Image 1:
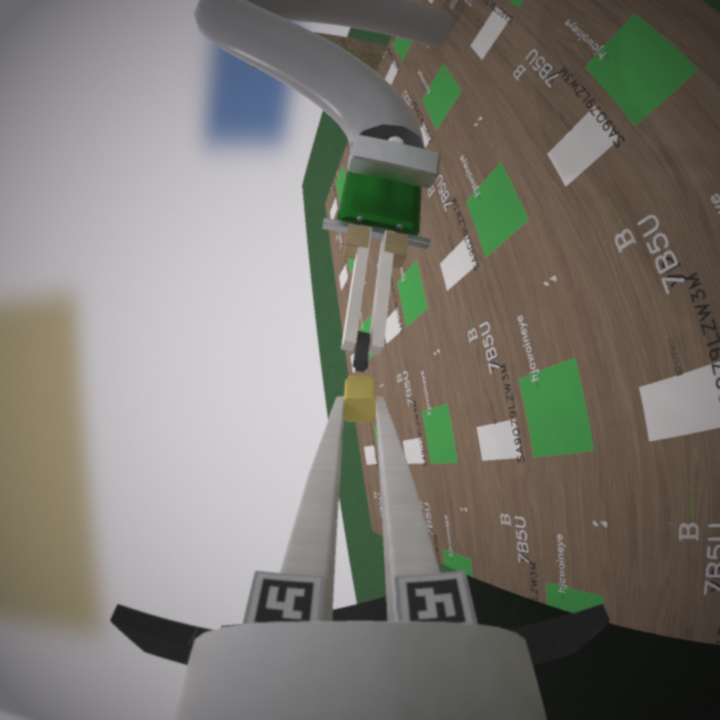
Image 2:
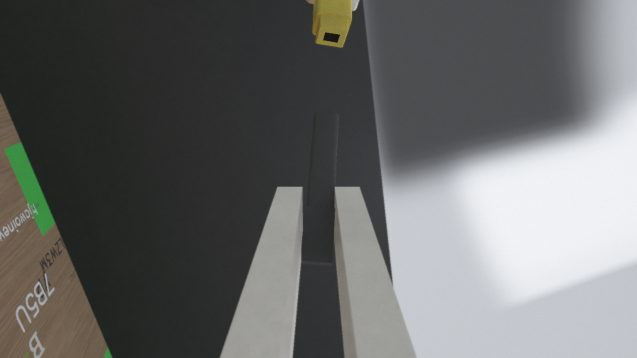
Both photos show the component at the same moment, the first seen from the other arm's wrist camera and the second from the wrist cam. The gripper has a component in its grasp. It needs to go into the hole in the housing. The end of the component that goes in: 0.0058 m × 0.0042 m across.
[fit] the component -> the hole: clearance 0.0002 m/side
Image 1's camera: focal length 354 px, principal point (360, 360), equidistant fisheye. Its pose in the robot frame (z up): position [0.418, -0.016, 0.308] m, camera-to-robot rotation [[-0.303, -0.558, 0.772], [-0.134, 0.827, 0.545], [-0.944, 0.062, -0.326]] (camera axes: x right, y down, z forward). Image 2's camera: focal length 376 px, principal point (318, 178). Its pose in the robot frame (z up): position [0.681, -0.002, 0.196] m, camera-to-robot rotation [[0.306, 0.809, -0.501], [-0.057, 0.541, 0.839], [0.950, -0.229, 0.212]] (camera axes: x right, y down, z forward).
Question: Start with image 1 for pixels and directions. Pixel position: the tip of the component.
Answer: (360, 368)

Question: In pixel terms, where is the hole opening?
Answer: (359, 383)

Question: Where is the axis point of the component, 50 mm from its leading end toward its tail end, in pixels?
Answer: (362, 340)

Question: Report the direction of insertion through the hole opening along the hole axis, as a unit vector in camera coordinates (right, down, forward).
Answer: [0.00, 0.40, -0.92]

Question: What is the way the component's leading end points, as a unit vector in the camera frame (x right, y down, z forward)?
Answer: [-0.03, 0.40, -0.92]

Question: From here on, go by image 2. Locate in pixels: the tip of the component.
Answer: (326, 105)

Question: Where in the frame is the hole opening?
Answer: (331, 37)

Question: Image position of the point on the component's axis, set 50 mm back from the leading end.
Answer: (318, 226)

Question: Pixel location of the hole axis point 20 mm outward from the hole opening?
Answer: (330, 76)

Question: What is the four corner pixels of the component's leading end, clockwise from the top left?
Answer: (319, 101), (334, 102), (334, 108), (319, 108)

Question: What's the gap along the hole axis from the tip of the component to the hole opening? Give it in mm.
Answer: 30.0 mm

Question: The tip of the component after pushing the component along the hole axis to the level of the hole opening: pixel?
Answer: (328, 46)

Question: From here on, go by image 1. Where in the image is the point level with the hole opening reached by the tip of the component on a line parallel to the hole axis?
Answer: (360, 392)

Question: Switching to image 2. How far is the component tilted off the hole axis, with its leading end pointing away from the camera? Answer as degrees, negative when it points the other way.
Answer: +0.3

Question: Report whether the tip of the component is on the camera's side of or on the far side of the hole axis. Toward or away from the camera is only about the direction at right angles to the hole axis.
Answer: Far side

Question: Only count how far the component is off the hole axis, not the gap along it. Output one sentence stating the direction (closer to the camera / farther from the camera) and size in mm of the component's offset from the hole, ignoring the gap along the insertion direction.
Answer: The component is 5.2 mm farther from the camera.

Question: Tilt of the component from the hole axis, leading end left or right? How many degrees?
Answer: Right, 2.0°

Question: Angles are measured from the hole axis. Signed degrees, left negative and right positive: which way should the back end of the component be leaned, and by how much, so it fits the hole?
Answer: +2.0°

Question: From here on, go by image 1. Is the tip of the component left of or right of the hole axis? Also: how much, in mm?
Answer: Right, 0.1 mm
